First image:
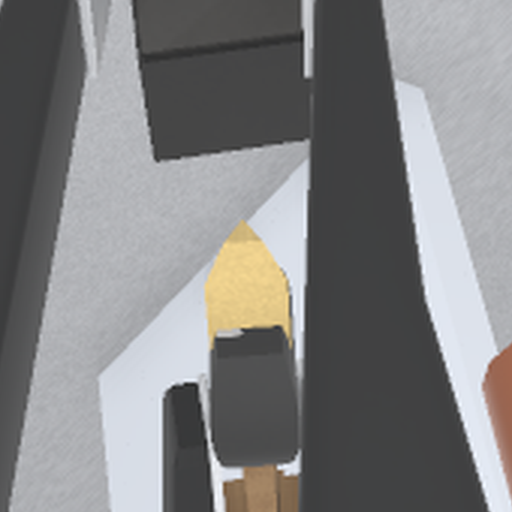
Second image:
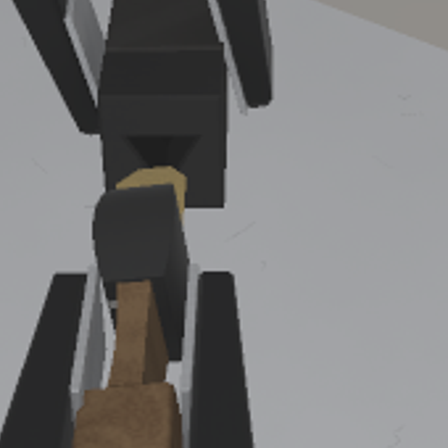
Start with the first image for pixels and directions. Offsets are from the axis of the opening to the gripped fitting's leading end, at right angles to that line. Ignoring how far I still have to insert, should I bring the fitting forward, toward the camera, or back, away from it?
I should bring it back.
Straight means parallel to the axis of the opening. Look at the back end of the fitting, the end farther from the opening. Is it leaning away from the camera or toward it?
Away
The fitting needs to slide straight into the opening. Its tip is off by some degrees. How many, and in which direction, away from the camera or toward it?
3 degrees, toward the camera.
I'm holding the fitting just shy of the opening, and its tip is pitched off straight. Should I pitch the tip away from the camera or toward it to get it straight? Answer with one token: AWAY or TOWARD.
AWAY
